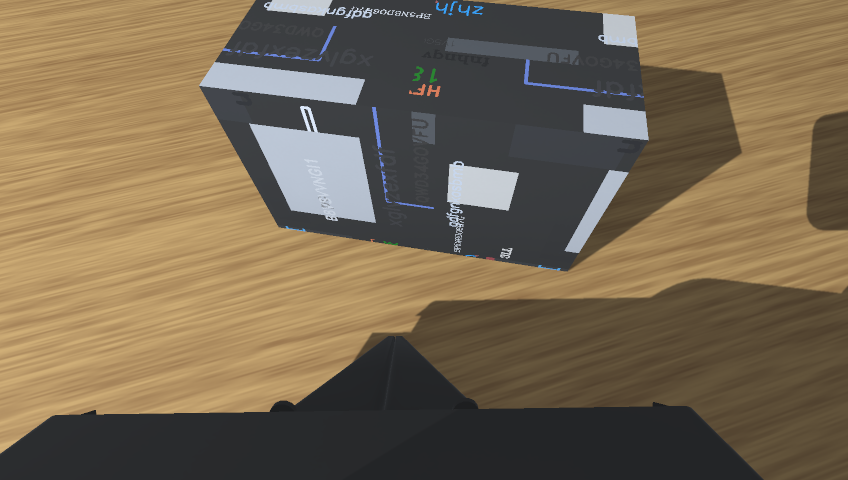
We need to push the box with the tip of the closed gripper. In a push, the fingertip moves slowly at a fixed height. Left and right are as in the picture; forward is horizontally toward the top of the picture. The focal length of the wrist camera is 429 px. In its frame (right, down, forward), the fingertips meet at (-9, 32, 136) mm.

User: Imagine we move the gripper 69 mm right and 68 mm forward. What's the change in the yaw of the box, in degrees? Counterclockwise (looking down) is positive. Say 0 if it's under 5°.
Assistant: 31
